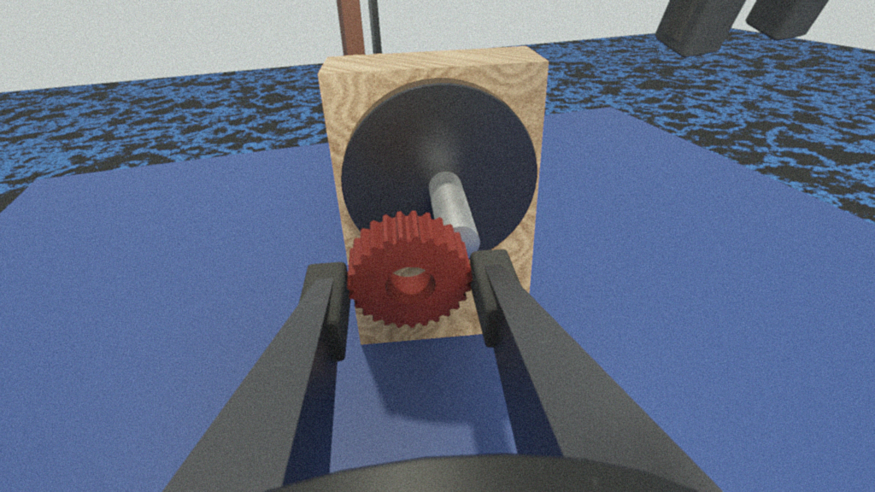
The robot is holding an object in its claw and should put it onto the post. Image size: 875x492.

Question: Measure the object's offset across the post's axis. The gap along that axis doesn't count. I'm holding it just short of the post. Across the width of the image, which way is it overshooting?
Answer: To the left.
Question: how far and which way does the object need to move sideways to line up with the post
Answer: 14 mm right
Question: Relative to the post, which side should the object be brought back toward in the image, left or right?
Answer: Right
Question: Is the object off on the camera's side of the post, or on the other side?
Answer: the camera's side
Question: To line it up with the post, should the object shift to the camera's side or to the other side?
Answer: the other side
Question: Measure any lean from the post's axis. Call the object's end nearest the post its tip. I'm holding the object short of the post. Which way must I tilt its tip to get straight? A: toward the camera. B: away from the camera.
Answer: B
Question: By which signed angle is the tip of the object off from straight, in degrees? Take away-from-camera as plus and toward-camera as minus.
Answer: -8°
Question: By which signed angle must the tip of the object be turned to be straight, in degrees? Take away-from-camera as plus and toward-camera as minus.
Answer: +8°
